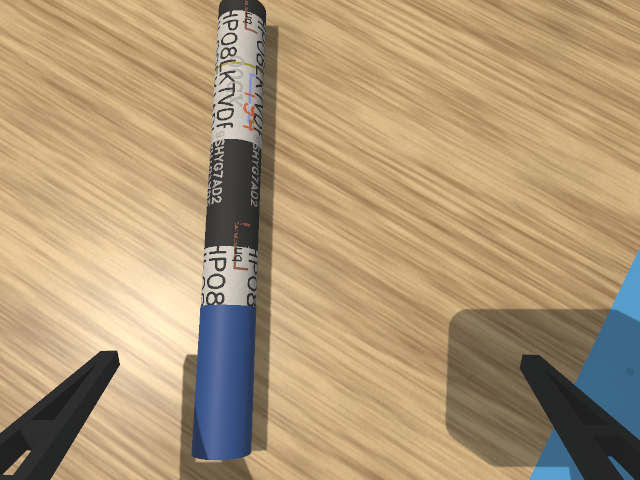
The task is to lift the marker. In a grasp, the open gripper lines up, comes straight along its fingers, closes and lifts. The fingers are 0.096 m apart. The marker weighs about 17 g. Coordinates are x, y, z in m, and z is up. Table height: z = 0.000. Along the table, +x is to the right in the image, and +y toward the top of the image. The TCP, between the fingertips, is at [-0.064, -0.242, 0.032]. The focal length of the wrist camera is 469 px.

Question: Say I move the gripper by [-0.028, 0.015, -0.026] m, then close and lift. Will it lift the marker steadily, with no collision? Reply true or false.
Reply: true
